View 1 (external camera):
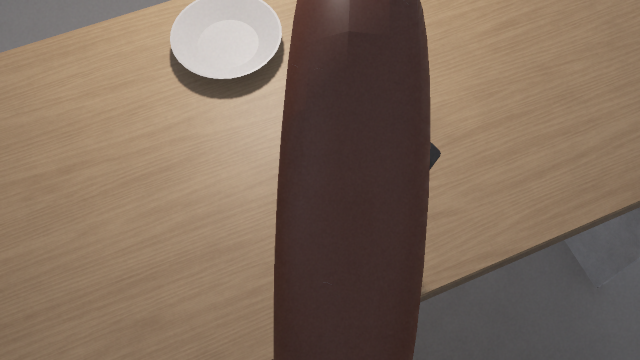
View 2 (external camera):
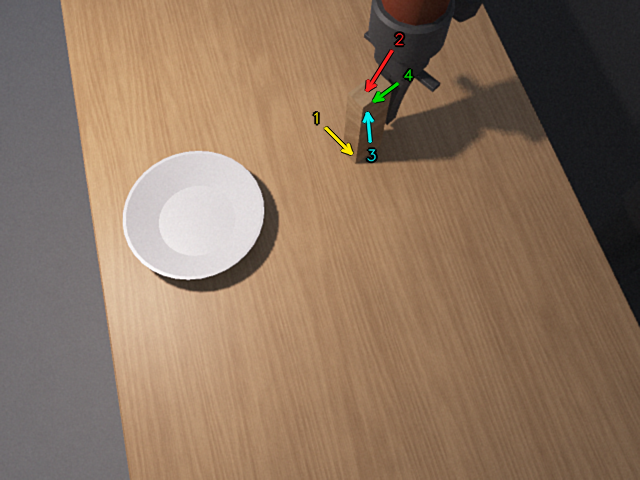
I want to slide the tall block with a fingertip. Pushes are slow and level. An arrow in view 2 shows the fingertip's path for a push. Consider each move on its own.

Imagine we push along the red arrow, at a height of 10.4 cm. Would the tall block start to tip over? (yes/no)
yes

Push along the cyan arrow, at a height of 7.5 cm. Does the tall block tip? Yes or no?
Yes
